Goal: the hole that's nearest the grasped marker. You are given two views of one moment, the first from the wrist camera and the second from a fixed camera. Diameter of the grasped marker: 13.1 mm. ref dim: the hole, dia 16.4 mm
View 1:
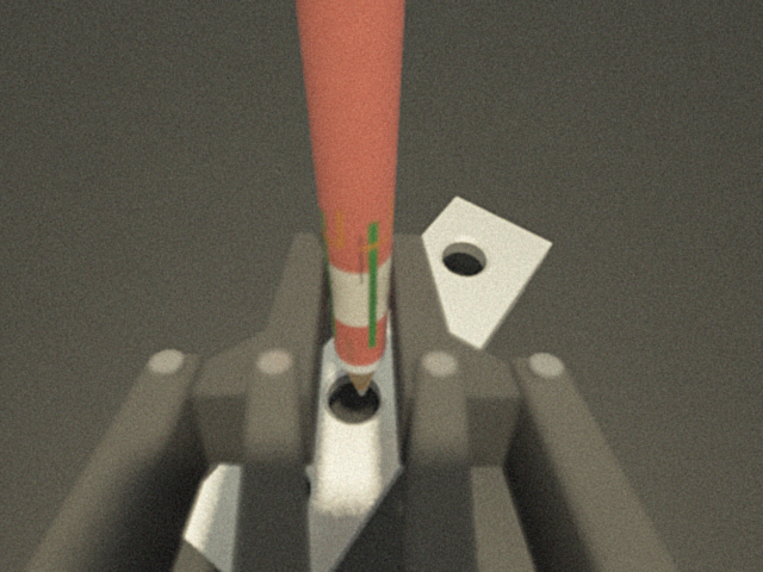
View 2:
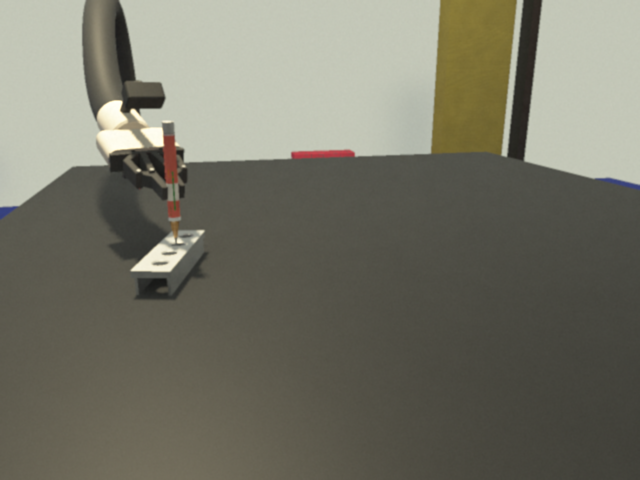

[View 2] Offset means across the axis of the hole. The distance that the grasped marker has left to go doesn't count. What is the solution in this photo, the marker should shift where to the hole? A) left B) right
B
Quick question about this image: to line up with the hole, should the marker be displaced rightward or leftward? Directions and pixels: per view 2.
It should be displaced rightward.
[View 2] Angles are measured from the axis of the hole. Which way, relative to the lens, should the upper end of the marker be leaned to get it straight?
Toward the lens
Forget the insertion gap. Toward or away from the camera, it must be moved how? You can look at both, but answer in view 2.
Away from the camera
